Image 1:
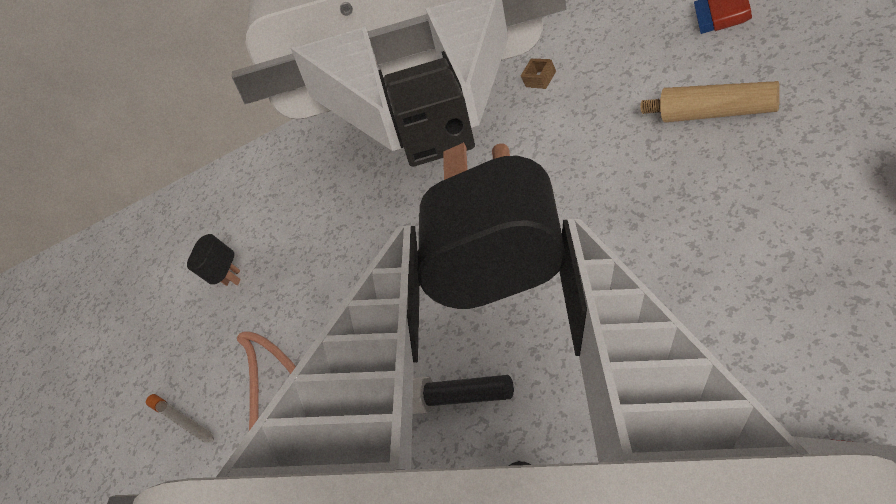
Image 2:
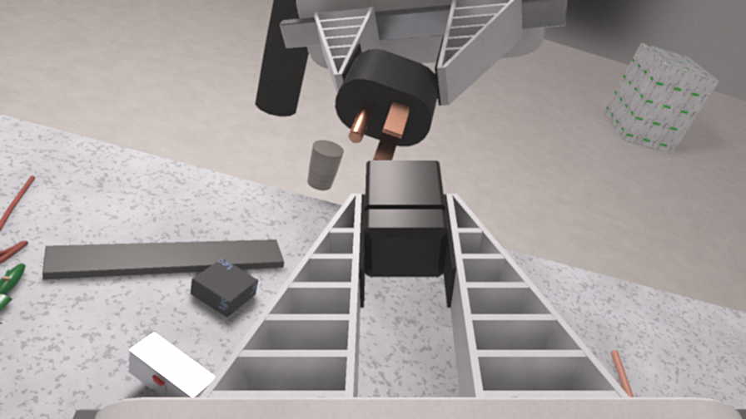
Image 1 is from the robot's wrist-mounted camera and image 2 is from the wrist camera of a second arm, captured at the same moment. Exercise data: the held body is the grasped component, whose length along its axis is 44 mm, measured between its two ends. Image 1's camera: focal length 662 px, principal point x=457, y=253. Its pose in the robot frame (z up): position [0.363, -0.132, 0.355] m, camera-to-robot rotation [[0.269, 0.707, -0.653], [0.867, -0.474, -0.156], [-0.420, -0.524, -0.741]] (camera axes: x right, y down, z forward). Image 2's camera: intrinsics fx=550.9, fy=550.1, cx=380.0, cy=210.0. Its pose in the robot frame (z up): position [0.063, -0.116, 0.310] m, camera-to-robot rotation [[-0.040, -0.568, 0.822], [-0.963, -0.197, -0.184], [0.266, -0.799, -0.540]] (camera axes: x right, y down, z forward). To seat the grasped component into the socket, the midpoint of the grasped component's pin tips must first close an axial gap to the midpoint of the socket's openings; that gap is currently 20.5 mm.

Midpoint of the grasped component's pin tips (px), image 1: x=481, y=157
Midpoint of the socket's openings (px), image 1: x=436, y=132
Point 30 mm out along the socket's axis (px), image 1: x=456, y=186
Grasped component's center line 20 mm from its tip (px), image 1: x=485, y=203
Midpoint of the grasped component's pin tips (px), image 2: x=371, y=143
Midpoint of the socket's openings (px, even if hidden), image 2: x=402, y=184
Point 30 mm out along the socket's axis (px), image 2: x=399, y=128
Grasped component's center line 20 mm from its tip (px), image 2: x=383, y=113
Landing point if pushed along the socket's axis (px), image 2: x=371, y=184
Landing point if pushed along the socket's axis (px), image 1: x=465, y=123
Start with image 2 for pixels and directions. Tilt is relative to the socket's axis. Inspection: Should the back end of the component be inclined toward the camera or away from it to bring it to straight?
The back end should be inclined 2.4° toward the camera.
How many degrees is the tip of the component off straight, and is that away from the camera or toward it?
2.4°, toward the camera
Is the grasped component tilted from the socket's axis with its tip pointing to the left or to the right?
Left
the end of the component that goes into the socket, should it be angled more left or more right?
right
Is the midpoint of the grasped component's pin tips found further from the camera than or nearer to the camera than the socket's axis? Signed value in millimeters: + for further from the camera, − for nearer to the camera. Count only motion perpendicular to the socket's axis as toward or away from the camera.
0
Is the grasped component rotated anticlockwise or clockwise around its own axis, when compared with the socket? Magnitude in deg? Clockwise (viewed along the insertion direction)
15.6 deg anticlockwise
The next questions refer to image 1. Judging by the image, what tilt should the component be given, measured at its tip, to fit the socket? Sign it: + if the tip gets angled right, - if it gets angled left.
-11.3°
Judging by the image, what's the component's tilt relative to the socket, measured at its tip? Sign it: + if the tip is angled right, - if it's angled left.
11.3°
